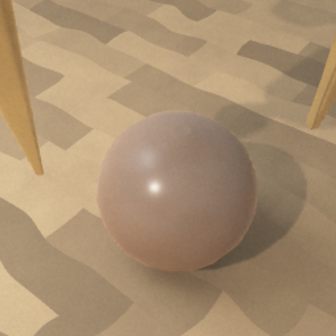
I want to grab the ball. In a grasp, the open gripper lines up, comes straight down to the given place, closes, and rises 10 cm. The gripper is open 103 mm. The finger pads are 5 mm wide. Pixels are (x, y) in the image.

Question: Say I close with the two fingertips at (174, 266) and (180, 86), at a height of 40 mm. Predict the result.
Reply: It's held firmly, and lifts cleanly.
